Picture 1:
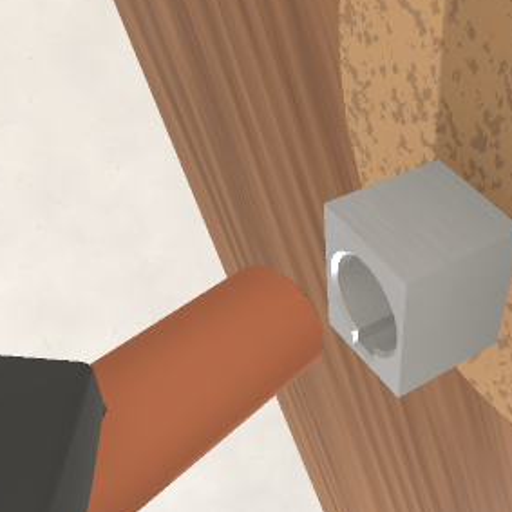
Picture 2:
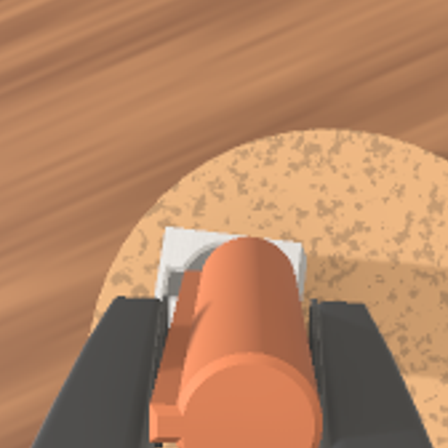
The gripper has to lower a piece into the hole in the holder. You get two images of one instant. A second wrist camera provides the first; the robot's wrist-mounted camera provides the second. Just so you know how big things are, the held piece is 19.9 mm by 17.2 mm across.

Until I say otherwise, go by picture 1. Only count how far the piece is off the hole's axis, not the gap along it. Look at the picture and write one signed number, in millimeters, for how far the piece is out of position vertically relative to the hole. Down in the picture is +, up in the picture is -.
-4.0 mm

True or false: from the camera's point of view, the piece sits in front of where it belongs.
True

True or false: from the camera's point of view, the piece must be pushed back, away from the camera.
True

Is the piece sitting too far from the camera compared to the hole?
No

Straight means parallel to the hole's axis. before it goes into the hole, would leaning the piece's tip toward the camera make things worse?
no

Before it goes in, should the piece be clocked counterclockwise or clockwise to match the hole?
clockwise

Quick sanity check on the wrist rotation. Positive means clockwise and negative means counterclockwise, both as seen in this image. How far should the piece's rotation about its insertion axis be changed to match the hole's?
5°

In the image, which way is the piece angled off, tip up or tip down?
Tip up
